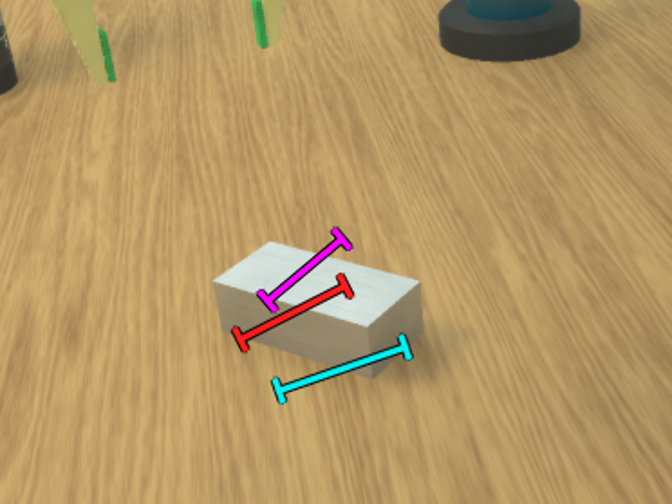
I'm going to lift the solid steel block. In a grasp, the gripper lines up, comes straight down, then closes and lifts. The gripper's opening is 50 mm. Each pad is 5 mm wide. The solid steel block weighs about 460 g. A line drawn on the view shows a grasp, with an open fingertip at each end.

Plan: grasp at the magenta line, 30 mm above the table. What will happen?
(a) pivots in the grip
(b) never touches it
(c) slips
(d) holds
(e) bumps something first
b
